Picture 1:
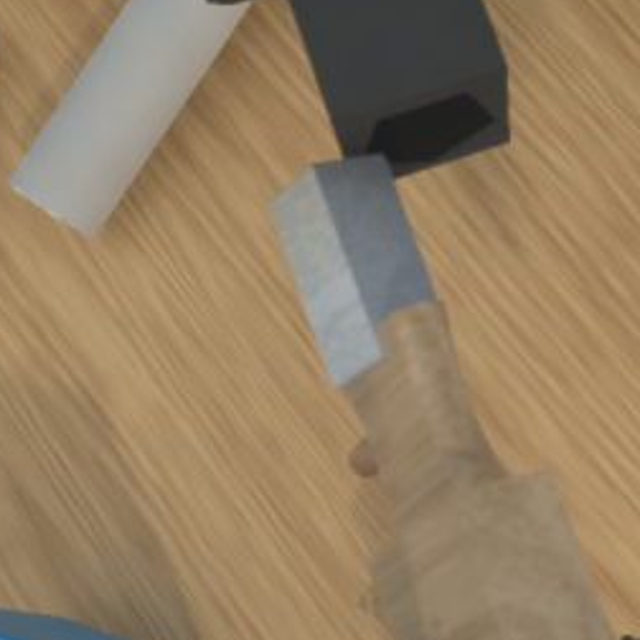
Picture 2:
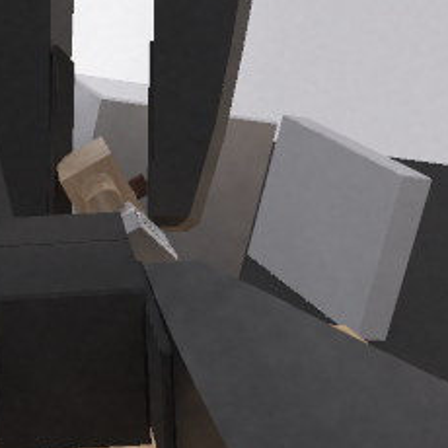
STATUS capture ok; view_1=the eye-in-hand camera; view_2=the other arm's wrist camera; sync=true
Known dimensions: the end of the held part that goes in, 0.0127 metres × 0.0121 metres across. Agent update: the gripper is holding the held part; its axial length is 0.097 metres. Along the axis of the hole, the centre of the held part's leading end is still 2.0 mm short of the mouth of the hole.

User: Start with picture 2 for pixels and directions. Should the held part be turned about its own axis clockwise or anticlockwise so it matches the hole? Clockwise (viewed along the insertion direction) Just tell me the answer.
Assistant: Anticlockwise
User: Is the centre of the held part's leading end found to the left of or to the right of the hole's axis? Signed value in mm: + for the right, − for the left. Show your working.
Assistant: Tip at (135, 267), hole at (63, 275)
Gap along the axis ≈ 2.0 mm
Pushed straight in, it lands at (136, 270)
Its miss has a component of 72.6 px to the right
Scale that way ≈ 6.68 px/mm
Offset = 72.6 / 6.68 = 10.9 mm
So: +10.9
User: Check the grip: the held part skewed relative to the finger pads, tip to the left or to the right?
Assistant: Right
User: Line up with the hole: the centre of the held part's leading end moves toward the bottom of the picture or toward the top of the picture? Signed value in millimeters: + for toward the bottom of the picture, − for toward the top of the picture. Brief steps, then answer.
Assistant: Tip at (135, 267), hole at (63, 275)
Gap along the axis ≈ 2.0 mm
Pushed straight in, it lands at (136, 270)
Its miss has a component of 4.2 px toward the top of the picture
Scale that way ≈ 6.51 px/mm
Offset = 4.2 / 6.51 = 0.6 mm
So: +0.6
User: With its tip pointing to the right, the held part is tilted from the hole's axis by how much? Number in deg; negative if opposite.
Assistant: +1
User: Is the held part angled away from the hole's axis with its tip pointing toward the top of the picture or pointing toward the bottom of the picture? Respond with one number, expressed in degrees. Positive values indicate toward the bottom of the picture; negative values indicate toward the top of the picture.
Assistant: -1
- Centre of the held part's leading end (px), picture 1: (330, 183)
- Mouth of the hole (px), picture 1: (426, 132)
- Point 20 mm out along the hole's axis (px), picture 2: (62, 245)
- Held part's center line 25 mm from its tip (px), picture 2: (121, 234)
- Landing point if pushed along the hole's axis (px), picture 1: (324, 165)
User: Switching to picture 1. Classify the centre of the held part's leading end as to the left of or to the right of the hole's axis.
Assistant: Left
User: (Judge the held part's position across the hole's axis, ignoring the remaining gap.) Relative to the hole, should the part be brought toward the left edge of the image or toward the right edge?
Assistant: It should be brought toward the right edge.
